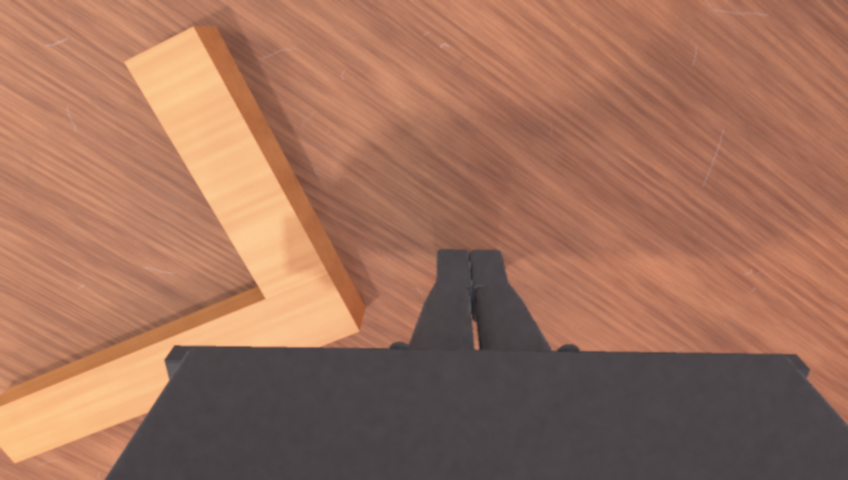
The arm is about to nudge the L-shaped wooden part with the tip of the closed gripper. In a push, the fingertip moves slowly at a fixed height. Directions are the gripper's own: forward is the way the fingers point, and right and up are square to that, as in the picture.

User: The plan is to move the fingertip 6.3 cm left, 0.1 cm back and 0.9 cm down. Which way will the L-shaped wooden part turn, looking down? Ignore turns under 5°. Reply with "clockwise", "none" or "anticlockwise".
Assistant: none

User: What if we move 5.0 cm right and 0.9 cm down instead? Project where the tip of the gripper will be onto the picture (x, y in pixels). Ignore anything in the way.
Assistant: (632, 294)
